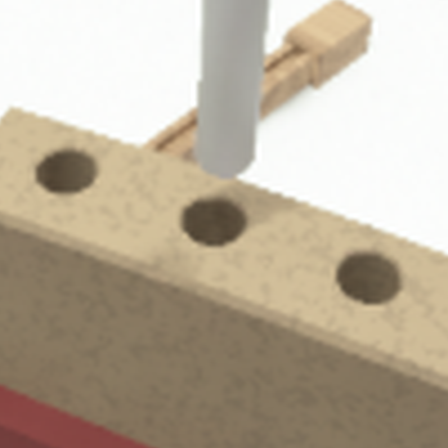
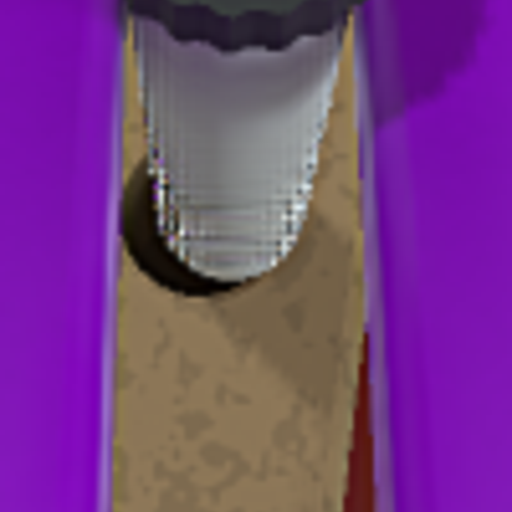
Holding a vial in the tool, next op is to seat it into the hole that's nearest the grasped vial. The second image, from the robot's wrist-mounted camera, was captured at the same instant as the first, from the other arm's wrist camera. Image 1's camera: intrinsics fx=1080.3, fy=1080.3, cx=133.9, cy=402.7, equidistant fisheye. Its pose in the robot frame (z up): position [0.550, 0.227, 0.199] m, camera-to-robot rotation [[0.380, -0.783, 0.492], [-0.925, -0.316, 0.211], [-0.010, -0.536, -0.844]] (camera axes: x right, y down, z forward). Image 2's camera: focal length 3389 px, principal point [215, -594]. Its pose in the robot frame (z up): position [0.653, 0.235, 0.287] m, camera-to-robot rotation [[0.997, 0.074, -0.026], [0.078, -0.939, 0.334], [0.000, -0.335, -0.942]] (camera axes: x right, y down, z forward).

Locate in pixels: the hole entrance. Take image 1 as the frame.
[213, 219]
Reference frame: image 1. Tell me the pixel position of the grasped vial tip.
[224, 159]
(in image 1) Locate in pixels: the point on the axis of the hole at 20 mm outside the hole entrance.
[220, 117]
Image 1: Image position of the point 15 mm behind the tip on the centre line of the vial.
[230, 76]
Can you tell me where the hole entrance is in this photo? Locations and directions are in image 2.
[198, 214]
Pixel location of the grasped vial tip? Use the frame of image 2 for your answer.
[231, 204]
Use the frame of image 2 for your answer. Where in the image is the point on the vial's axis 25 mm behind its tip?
[233, 146]
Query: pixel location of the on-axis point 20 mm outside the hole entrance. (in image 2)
[197, 172]
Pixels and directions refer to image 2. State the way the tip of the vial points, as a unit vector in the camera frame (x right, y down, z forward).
[0.00, 0.34, 0.94]
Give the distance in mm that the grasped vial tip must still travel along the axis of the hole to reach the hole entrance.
10.6 mm
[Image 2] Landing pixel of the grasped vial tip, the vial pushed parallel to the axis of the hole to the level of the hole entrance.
[230, 225]
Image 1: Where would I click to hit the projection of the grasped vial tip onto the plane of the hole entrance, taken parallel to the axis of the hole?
[220, 211]
